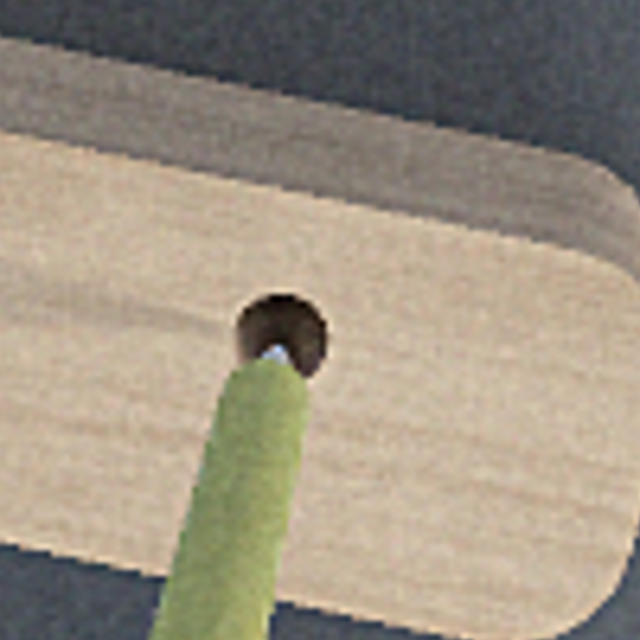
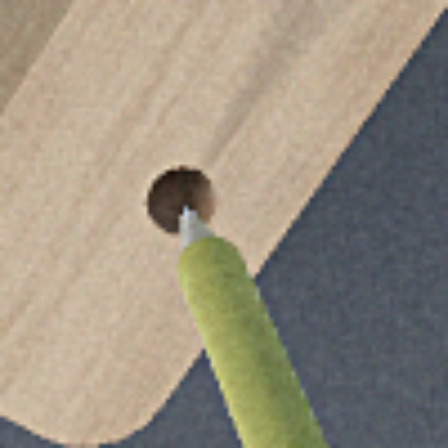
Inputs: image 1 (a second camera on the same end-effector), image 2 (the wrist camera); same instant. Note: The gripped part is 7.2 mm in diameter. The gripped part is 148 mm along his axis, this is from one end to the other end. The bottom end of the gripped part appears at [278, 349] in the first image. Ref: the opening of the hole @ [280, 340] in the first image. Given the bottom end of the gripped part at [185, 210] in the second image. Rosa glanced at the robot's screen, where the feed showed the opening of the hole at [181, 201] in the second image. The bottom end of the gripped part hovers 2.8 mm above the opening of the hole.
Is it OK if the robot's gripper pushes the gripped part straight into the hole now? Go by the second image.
Yes. It's lined up and straight, so push it straight in.
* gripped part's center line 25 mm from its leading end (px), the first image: [257, 437]
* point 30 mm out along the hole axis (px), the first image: [258, 443]
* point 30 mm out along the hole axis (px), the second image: [229, 315]
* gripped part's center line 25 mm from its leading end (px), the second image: [225, 303]
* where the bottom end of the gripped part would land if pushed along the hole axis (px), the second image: [181, 201]
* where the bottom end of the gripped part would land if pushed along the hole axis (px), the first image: [280, 340]
